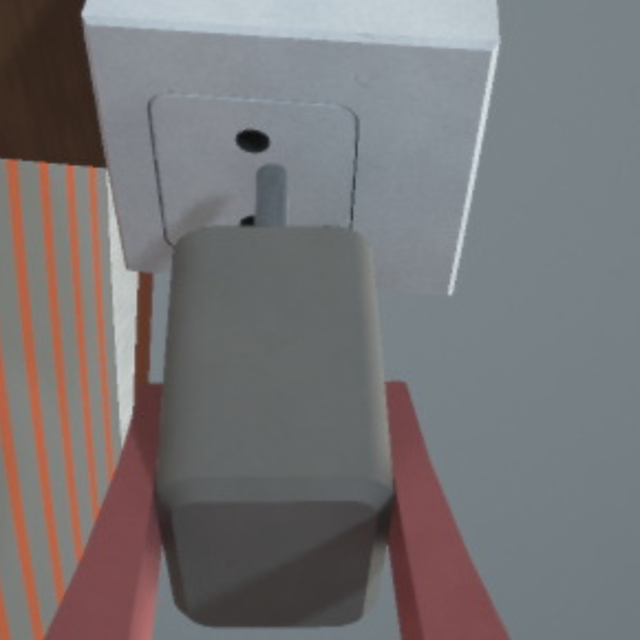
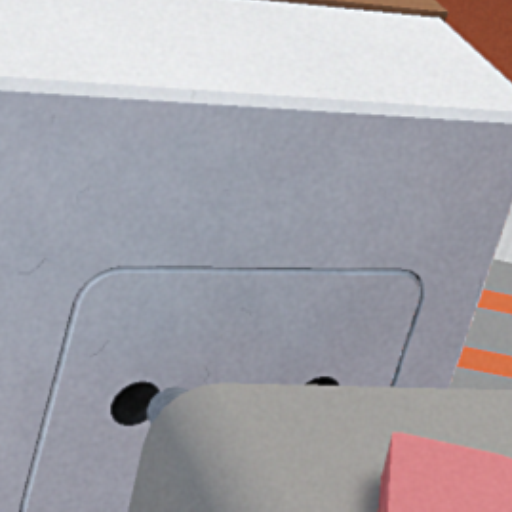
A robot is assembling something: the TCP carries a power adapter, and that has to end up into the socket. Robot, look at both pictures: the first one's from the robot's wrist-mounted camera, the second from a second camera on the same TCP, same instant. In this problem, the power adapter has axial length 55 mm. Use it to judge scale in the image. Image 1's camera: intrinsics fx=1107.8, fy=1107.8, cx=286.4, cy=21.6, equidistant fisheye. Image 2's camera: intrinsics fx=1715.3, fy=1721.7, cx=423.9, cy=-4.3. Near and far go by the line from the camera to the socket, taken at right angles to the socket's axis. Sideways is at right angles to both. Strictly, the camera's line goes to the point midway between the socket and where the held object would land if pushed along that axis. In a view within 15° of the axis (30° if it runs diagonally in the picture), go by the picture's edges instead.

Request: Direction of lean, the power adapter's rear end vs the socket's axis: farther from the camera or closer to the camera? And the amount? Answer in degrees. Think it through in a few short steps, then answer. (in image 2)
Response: Leading end at (268, 407)
10 mm back along its center line: (305, 465)
If it were straight, that would be at (311, 476)
The difference has a component of 11.5 px closer to the camera
At about 8.07 px/mm, that's 11.5 / 8.07 = 1.4 mm
Its rear end leans asin(1.4 / 10) = 8° that way, so its leading end points farther from the camera
Answer: closer, 8°
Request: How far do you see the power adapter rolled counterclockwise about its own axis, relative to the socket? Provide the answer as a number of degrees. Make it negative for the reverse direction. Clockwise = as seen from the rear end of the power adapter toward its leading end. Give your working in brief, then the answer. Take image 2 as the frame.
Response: Across its leading end, its midline runs from (147, 405) to (381, 409)
Matched to the socket, that would run from (147, 405) to (381, 409)
So it's rolled about 0°
Answer: 0
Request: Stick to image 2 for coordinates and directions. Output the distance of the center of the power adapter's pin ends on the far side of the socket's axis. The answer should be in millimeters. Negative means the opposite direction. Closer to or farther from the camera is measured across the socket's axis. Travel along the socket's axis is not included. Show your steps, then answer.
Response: Image 2: leading end at (268, 407), socket at (229, 400)
Image 1: leading end at (272, 220), socket at (254, 185)
Let g be the gap along the axis, d the offset away from image 2's camera, and s the offset to the right in image 2
s ≈ 2.6 mm
In image 2 it looks 2.5 mm out along the axis: 0.69 g + 0.73 d - 0.01 s = 2.5
In image 1 it looks 3.3 mm across the axis (right is positive): -0.68 d + 0.73 s = 3.3
Solving: g = 5.8 mm, d = -2.1 mm
Answer: -2.1
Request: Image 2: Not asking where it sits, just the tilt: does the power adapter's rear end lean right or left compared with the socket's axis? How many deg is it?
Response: 0°
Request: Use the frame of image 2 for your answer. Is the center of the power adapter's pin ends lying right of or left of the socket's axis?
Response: right
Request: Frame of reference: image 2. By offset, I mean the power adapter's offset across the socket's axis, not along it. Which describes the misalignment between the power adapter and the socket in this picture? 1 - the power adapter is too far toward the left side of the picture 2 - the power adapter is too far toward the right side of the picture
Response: 2
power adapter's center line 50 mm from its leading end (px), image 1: (274, 536)
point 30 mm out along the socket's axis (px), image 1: (227, 361)
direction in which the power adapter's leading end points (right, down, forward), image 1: [-0.01, -0.59, 0.81]
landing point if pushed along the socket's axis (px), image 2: (245, 371)
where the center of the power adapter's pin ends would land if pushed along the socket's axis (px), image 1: (276, 190)
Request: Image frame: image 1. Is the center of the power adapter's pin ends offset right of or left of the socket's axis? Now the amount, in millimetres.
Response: right, 3.3 mm
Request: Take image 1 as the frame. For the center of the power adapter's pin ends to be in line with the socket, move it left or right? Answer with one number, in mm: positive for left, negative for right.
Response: 3.3
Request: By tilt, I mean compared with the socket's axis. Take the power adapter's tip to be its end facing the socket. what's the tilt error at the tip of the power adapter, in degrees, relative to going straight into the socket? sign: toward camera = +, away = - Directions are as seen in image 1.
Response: -6°
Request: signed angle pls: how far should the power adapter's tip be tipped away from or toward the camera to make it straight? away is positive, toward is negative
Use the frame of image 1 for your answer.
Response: -6°
